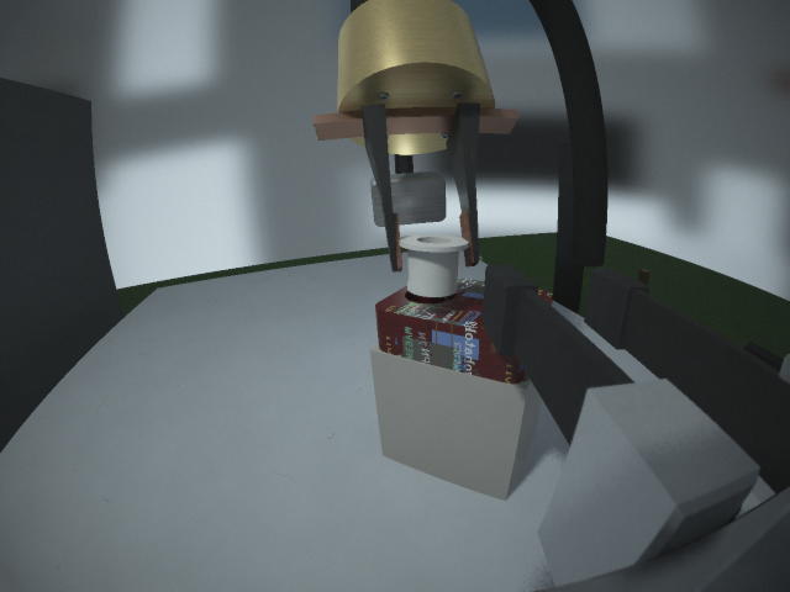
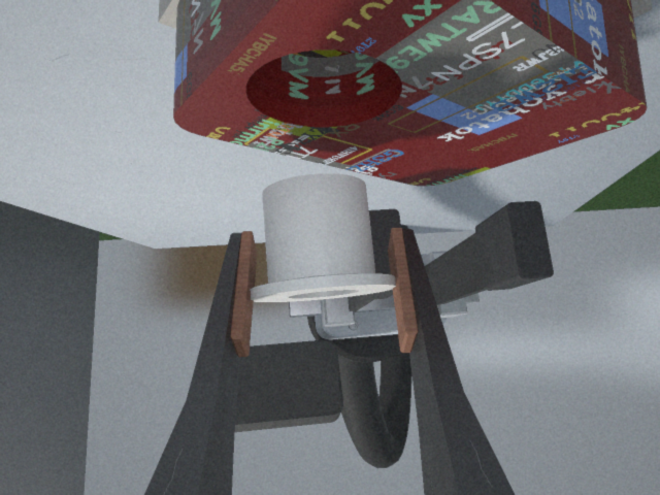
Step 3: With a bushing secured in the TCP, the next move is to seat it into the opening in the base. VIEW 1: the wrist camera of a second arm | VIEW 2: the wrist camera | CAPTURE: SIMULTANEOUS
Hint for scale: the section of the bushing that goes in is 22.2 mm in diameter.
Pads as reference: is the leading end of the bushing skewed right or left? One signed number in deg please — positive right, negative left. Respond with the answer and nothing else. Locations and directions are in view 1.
-4

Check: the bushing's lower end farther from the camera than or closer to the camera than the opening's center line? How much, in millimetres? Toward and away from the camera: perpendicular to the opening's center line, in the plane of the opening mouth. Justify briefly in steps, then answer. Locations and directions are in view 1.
View 1: leading end at (432, 288), opening at (430, 294)
View 2: leading end at (314, 191), opening at (324, 94)
Let g be the gap along the axis, d the offset away from view 1's camera, and s the offset to the right in view 1
s ≈ 0.8 mm
In view 1 it looks 2.5 mm out along the axis: 0.94 g + 0.35 d = 2.5
In view 2 it looks 19.6 mm out along the axis: 0.89 g - 0.46 d + 0.07 s = 19.6
Solving: g = 10.7 mm, d = -21.7 mm
Answer: closer, 21.7 mm

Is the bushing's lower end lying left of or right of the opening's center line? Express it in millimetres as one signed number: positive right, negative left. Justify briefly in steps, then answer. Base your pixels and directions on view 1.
Leading end at (432, 288), opening at (430, 294)
Gap along the axis ≈ 10.7 mm
Pushed straight in, it lands at (432, 310)
Its miss has a component of 1.6 px right
Scale that way ≈ 2.05 px/mm
Offset = 1.6 / 2.05 = 0.8 mm
Answer: 0.8

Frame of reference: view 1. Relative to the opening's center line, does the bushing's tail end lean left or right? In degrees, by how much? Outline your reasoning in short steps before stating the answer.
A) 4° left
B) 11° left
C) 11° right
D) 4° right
Leading end at (432, 288)
20 mm back along its center line: (433, 244)
If it were straight, that would be at (430, 245)
The difference has a component of 3.0 px right
At about 2.32 px/mm, that's 3.0 / 2.32 = 1.3 mm
Its tail end leans asin(1.3 / 20) = 4° that way, so its leading end points left
Answer: D
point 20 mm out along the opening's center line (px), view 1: (429, 256)
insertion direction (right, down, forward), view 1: [0.06, 0.93, 0.35]
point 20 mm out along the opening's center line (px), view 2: (327, 206)
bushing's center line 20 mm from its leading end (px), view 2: (322, 283)
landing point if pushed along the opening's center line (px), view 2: (313, 143)
